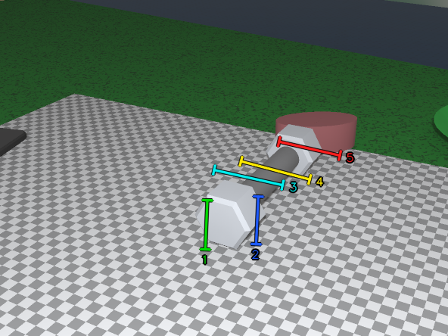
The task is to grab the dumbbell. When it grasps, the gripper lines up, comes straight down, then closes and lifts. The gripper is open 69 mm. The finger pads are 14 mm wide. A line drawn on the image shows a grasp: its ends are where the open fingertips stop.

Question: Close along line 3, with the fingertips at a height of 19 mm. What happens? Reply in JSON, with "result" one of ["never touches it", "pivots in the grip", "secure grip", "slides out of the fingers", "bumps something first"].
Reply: {"result": "secure grip"}
